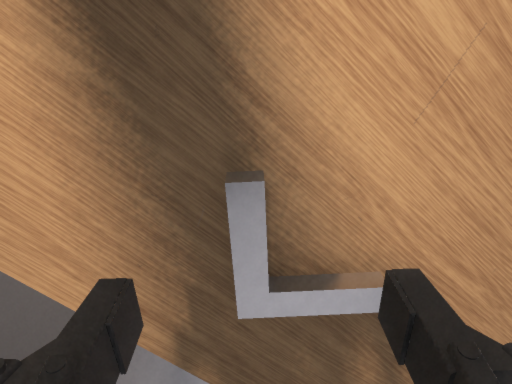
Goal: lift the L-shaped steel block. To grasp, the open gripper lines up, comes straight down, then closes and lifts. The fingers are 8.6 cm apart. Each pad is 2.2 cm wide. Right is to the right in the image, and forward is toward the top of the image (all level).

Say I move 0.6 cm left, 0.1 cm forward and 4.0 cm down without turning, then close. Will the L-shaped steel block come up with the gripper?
No

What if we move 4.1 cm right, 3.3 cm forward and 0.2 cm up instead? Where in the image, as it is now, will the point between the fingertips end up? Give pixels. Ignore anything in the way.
(393, 219)

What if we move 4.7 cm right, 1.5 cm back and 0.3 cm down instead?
(383, 322)
